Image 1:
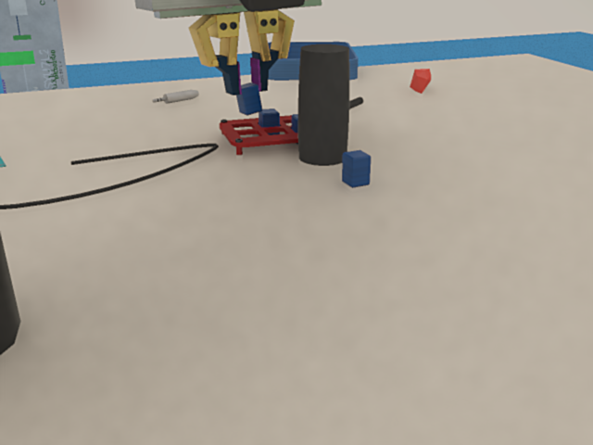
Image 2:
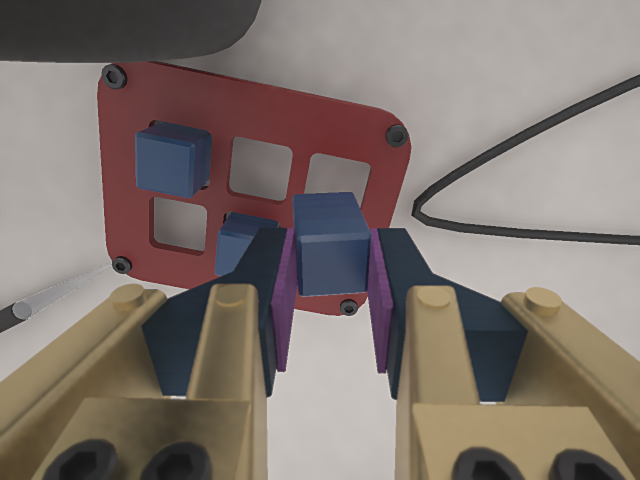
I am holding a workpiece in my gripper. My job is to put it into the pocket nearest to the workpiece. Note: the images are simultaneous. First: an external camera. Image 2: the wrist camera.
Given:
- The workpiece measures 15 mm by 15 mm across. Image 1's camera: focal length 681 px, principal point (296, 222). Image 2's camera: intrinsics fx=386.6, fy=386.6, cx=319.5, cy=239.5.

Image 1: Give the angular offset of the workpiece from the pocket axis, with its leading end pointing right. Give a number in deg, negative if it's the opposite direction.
9
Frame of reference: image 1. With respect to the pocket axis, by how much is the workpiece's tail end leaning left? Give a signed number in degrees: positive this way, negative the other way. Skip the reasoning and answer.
9
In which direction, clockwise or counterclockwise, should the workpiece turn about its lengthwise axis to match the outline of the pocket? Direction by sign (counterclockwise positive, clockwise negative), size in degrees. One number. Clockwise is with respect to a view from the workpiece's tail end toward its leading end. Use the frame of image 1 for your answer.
-11
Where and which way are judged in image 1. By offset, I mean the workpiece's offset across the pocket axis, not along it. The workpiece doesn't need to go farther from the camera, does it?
No, it doesn't.
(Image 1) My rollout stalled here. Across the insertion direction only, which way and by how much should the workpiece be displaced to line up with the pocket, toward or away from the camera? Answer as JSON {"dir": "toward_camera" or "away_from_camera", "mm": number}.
{"dir": "toward_camera", "mm": 4}
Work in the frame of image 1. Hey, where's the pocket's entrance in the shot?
(249, 133)
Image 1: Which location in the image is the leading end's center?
(251, 112)
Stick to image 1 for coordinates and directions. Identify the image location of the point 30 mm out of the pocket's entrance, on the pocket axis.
(248, 97)
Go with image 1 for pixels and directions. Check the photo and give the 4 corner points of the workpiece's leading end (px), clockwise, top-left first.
(240, 113), (255, 108), (261, 111), (247, 115)
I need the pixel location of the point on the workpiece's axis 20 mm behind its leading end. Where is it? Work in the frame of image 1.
(246, 87)
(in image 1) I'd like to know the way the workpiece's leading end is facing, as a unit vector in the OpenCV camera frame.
[0.16, 0.90, 0.41]
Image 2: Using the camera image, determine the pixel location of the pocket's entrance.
(336, 187)
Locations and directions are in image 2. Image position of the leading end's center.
(322, 218)
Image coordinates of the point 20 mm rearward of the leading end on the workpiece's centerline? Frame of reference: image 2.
(333, 263)
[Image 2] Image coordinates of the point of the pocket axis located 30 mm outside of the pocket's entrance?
(335, 231)
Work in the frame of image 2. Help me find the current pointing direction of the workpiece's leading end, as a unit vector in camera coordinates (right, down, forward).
[-0.10, -0.50, 0.86]
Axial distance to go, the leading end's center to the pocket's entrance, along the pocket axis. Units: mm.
17 mm
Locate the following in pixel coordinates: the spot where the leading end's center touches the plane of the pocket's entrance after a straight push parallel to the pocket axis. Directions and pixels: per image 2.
(325, 196)
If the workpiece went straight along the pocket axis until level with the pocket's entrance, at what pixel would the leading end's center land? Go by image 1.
(251, 132)
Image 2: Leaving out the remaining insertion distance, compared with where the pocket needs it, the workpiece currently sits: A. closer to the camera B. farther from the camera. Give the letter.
B
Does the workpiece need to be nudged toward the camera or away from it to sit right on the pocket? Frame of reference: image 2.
Toward it
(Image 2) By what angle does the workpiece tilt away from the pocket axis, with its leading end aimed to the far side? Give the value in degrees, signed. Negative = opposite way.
-4
